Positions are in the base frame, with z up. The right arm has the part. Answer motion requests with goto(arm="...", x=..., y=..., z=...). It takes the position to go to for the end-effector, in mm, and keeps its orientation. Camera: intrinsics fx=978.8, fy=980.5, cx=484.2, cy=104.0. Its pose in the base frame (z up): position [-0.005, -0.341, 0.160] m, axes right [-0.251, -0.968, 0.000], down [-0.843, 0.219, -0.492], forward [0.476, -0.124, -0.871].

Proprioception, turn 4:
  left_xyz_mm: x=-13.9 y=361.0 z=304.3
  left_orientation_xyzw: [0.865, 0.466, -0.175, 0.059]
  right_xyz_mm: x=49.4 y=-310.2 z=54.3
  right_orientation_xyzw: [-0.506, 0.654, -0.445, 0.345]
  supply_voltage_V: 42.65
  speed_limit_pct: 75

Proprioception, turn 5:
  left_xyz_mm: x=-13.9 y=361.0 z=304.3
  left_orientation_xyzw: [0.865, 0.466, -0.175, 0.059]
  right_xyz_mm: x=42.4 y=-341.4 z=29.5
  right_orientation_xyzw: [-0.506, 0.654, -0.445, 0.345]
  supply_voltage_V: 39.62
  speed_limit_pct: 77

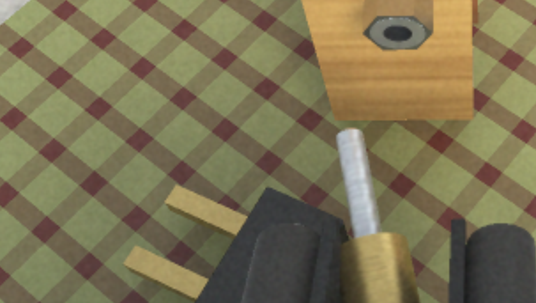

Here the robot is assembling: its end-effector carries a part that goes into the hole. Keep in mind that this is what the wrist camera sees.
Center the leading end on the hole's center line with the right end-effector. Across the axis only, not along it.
goto(arm="right", x=40.7, y=-348.3, z=34.5)
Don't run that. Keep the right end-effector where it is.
goto(arm="right", x=42.4, y=-341.4, z=29.5)
